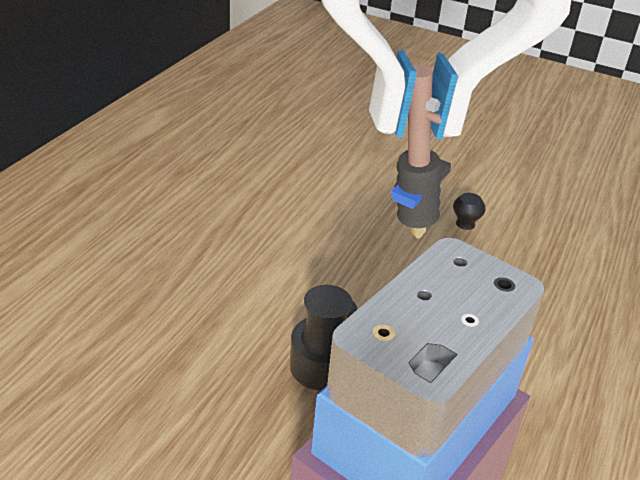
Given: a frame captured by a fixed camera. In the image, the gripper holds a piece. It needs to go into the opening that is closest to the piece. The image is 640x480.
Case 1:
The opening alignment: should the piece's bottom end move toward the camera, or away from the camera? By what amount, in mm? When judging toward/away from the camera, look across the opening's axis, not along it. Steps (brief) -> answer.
Tip at (418, 236), opening at (424, 295)
Gap along the axis ≈ 26.9 mm
Pushed straight in, it lands at (408, 287)
Its miss has a component of 4.1 px away from the camera
Scale that way ≈ 1.6 px/mm
Offset = 4.1 / 1.6 = 2.6 mm
Answer: Toward, 2.6 mm

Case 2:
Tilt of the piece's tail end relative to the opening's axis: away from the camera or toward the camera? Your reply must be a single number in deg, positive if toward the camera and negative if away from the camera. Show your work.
If it were straight, the piece would be seen about 53° from end-on
It's seen about 47° from end-on
Its tail end leans 53 - 47 = 6° toward the camera, so its tip points away from the camera
Answer: +6

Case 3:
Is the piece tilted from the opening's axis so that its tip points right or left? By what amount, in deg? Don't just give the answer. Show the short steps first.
Tip at (418, 236)
50 mm back along its center line: (419, 131)
If it were straight, that would be at (438, 123)
The difference has a component of 17.2 px left
At about 2.89 px/mm, that's 17.2 / 2.89 = 6.0 mm
Its tail end leans asin(6.0 / 50) = 7° that way, so its tip points right
Answer: Right, 7 degrees

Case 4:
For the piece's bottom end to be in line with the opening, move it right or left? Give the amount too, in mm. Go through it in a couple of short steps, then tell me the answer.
Tip at (418, 236), opening at (424, 295)
Gap along the axis ≈ 26.9 mm
Pushed straight in, it lands at (408, 287)
Its miss has a component of 16.7 px left
Scale that way ≈ 2.47 px/mm
Offset = 16.7 / 2.47 = 6.8 mm
Answer: Right, 6.8 mm
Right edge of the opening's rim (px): (431, 296)
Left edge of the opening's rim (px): (416, 293)
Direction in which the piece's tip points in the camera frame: [0.08, 0.73, 0.68]
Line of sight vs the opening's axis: 49 degrees
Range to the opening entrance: 31.8 cm
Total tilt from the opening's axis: 10 degrees
